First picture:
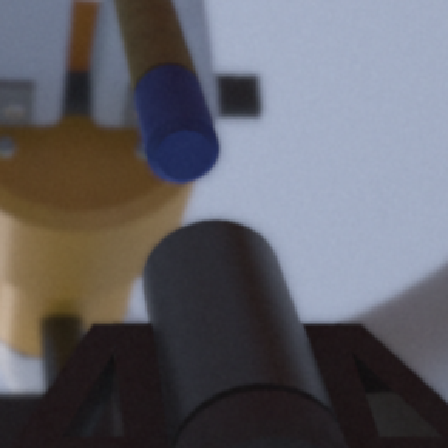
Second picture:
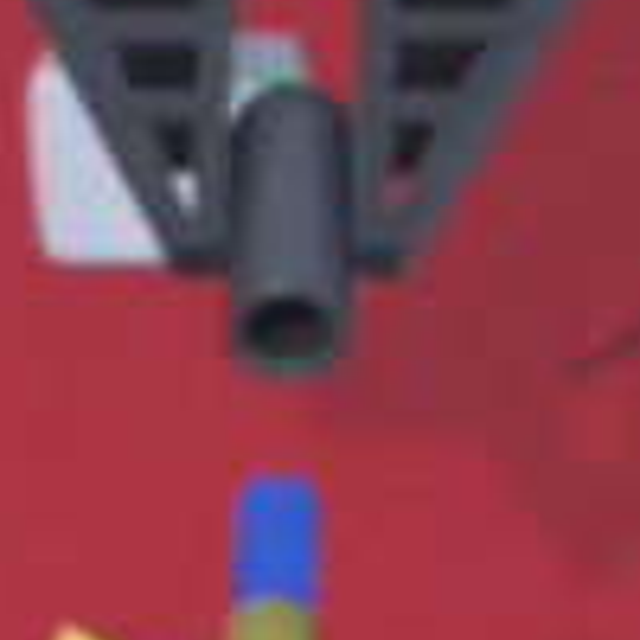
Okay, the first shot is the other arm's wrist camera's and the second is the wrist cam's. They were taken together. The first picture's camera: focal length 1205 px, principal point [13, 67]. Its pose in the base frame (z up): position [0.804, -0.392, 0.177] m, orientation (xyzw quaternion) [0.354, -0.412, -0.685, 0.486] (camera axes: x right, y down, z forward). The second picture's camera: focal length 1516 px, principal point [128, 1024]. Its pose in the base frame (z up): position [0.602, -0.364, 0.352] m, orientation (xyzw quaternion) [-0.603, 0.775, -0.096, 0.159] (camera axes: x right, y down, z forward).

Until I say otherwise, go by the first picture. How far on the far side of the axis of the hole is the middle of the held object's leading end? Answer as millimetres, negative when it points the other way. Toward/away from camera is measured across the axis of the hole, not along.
-4.1
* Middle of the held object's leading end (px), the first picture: [184, 155]
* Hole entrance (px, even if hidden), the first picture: [210, 276]
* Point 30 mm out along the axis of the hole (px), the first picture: [170, 125]
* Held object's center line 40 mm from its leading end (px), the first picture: [144, 7]
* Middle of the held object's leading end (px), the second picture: [273, 494]
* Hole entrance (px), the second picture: [285, 337]
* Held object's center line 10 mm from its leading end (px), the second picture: [270, 582]
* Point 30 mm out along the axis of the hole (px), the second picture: [278, 600]
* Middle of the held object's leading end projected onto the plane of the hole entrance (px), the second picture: [277, 369]
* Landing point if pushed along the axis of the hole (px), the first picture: [206, 236]
